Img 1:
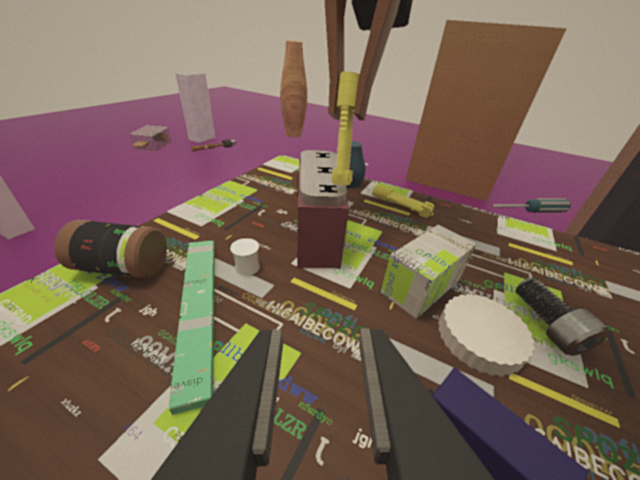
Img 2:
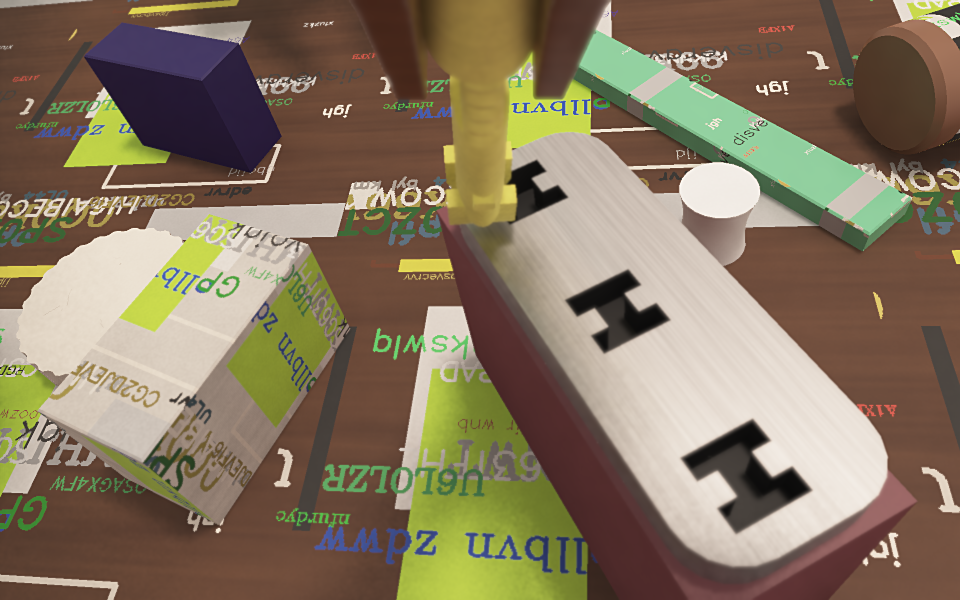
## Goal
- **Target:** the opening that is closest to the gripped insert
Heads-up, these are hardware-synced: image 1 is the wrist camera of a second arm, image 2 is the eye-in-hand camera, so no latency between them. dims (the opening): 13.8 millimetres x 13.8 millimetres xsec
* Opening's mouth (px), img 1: [328, 188]
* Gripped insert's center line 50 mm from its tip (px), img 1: [347, 114]
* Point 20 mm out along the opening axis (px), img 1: [330, 164]
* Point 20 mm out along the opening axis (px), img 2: [514, 115]
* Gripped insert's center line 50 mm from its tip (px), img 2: [479, 42]

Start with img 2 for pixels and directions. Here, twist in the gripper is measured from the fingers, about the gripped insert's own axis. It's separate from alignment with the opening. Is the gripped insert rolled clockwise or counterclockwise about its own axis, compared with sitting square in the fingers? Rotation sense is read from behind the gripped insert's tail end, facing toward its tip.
Counterclockwise
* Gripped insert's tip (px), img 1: [341, 184]
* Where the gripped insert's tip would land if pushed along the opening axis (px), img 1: [340, 188]
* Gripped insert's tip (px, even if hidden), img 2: [479, 198]
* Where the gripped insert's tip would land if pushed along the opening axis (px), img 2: [482, 211]

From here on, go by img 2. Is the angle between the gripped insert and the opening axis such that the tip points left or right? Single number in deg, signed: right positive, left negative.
-5.7

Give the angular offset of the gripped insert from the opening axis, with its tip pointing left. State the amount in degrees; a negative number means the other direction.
5.7
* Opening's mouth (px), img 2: [523, 191]

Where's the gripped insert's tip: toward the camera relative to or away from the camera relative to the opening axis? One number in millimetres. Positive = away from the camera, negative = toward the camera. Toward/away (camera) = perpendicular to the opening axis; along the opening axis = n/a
-4

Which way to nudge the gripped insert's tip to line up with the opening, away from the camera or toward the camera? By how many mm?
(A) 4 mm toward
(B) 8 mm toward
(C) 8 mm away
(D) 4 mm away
D

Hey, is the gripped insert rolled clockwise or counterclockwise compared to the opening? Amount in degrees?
Clockwise, 23.0°

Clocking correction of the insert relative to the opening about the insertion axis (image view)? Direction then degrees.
CCW 23.0 deg

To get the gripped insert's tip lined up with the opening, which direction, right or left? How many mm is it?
Right, 9 mm

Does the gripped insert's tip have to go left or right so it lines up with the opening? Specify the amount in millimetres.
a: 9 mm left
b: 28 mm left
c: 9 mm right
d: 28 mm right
c

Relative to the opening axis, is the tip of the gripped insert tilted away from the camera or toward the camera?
Away

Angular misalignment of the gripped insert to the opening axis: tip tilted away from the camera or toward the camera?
Away

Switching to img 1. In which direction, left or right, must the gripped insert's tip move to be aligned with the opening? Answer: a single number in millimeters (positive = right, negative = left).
-10

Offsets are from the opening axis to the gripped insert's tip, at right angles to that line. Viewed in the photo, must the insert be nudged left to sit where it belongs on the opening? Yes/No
Yes

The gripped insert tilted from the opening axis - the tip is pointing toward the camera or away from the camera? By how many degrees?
Toward, 20.8°

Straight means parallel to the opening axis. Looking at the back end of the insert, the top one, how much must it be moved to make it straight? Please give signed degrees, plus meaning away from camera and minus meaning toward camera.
-20.8°
